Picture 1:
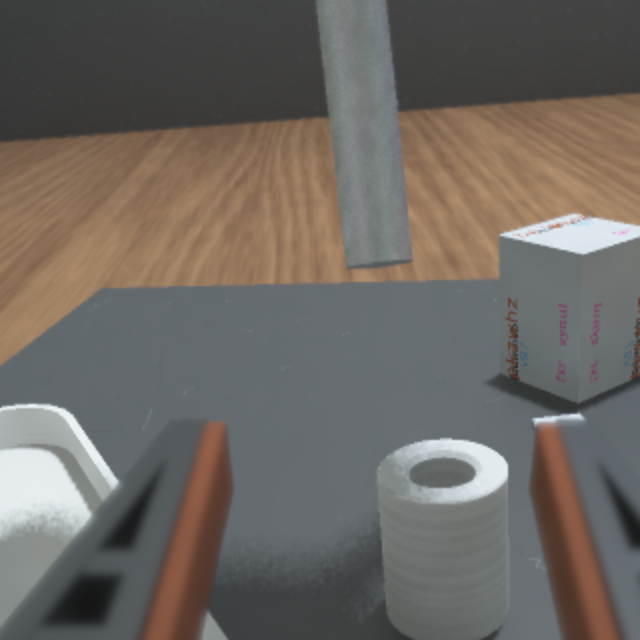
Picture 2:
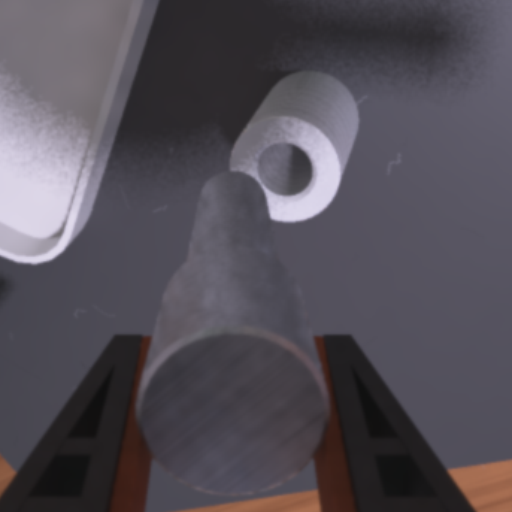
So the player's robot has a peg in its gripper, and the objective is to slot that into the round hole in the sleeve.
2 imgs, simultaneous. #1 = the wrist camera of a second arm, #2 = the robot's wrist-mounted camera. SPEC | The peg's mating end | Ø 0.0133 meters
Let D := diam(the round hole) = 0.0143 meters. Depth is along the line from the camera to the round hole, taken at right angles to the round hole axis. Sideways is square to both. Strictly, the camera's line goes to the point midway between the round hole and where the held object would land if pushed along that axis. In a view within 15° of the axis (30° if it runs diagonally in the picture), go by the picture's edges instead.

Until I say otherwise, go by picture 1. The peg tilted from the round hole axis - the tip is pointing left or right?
Right
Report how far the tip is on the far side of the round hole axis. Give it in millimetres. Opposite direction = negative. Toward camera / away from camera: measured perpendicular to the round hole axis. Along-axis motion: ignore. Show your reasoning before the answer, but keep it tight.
Picture 1: tip at [379, 264], round hole at [442, 468]
Picture 2: tip at [232, 205], round hole at [283, 172]
Let g be the gap along the axis, d the offset away from picture 1's camera, and s the offset to the right in picture 1
s ≈ -10.5 mm
In picture 1 it looks 40.3 mm out along the axis: 0.88 g + 0.48 d + 0.02 s = 40.3
In picture 2 it looks 10.0 mm out along the axis: 0.45 g - 0.76 d + 0.47 s = 10.0
Solving: g = 42.9 mm, d = 5.7 mm
So: 5.7
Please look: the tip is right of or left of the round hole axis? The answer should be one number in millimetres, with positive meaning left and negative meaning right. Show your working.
Tip at [379, 264], round hole at [442, 468]
Gap along the axis ≈ 43.0 mm
Pushed straight in, it lands at [392, 457]
Its miss has a component of 48.9 px left
Scale that way ≈ 4.68 px/mm
Offset = 48.9 / 4.68 = 10.4 mm
So: 10.4
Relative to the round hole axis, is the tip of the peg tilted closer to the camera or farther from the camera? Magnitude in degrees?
Closer, 21 deg
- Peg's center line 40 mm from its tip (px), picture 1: [356, 54]
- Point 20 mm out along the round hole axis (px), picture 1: [438, 381]
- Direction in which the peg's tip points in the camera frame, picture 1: [0.11, 0.99, 0.10]
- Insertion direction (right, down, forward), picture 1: [0.06, 0.89, 0.45]
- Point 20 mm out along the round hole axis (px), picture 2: [265, 208]
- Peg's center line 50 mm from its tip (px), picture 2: [232, 293]
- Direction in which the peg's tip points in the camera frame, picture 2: [0.00, -0.40, 0.91]
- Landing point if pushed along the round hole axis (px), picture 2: [280, 124]
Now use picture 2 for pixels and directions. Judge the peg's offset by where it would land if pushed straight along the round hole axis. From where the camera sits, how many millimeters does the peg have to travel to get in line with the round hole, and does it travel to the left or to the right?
6.2 mm, to the right
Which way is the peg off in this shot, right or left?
It's off to the left.
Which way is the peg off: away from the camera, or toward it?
toward
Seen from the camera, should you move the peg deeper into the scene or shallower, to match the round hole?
Deeper
